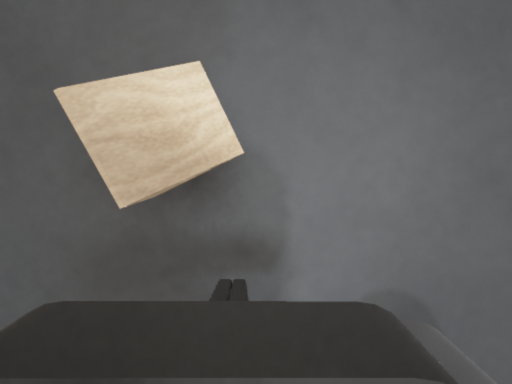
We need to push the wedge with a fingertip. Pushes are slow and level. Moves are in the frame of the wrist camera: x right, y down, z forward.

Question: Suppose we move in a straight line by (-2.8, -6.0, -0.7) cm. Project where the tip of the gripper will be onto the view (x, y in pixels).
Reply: (168, 166)

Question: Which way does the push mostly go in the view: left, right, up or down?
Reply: up

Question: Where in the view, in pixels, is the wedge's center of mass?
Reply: (155, 135)

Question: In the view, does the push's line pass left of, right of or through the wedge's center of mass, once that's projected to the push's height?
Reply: Through it

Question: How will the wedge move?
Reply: It slides along with almost no turn.

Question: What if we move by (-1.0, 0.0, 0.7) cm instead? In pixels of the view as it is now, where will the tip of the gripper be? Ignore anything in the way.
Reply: (213, 285)
